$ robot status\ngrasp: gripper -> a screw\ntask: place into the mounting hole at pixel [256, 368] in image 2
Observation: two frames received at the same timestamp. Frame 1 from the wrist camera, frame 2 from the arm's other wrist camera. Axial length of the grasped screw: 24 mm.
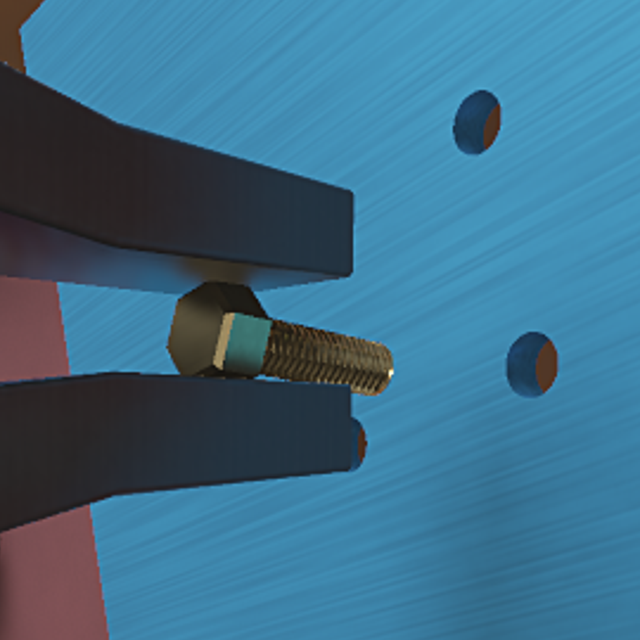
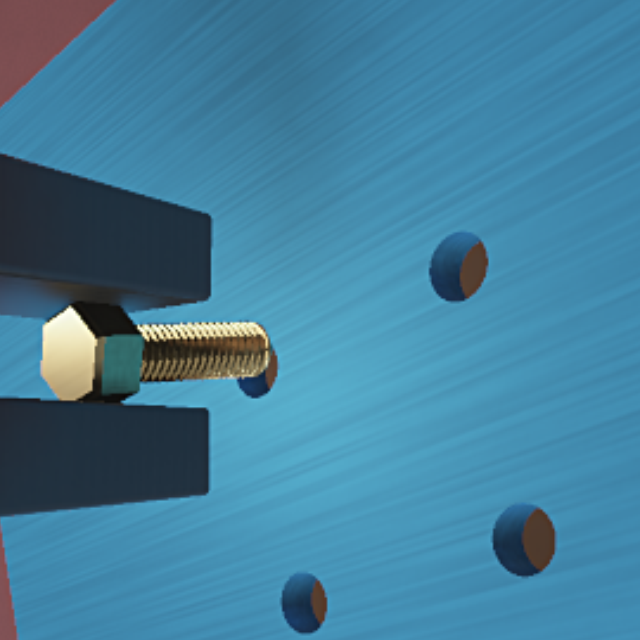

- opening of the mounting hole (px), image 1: (531, 365)
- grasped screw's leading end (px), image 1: (375, 369)
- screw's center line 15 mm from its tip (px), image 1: (268, 347)
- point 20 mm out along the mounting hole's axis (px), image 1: (398, 354)
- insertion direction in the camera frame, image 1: [0.78, 0.00, 0.63]
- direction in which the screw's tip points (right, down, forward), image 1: [0.77, 0.10, 0.63]
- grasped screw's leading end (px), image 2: (252, 349)
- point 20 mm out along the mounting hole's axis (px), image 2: (124, 356)
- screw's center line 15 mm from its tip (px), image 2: (143, 353)
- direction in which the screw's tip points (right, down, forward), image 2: [0.78, -0.10, 0.62]
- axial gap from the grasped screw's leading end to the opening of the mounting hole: 11.9 mm
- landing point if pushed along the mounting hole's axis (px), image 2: (329, 356)
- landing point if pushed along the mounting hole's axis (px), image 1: (451, 375)
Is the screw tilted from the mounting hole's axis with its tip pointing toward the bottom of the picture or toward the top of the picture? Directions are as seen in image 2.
up
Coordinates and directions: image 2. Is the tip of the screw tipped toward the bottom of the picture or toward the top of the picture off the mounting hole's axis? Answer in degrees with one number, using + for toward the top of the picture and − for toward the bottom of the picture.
6
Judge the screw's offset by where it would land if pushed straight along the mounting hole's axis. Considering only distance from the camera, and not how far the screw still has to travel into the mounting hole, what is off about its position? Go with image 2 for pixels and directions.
It is too close to the camera
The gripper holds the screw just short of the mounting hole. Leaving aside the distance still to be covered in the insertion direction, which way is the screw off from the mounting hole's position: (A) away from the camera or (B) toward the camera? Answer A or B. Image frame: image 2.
B
